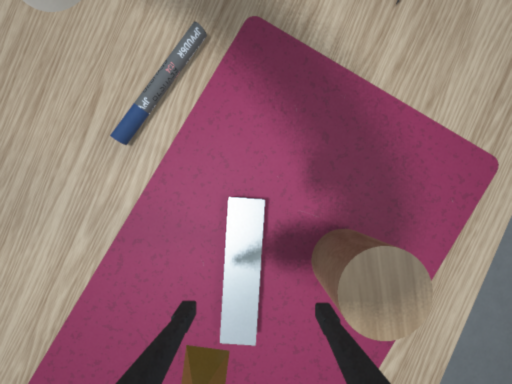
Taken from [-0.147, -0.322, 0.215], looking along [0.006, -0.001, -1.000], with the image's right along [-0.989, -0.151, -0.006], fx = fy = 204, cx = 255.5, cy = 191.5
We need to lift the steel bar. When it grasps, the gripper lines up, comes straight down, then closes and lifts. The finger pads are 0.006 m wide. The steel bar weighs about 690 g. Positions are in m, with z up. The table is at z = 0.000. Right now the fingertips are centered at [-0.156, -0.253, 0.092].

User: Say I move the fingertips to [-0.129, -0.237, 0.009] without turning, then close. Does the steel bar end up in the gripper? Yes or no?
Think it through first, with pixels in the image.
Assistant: Open fingertips: [191, 273] and [262, 274]
Their height above the table: 0.009 m
Way in: clear.
The fingers overlap it by 0.009 m from their tips.
Width at the pads: 0.035 m
Once gripped, the pads press on it about 5° from head-on.
Weight: about 690 g
Center of mass: [242, 268], 0.006 m horizontally from the middle of where it's gripped
The pads can hold that.
Answer: Yes

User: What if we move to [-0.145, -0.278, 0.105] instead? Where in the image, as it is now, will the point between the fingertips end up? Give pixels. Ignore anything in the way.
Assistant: [241, 274]

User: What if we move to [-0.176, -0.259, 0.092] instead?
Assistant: [290, 303]

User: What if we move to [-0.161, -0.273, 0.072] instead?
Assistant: [267, 264]

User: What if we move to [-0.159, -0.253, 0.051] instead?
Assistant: [259, 280]

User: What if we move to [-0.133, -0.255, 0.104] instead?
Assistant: [213, 311]

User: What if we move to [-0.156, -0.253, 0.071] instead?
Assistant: [255, 291]

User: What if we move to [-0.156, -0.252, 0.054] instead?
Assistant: [254, 282]
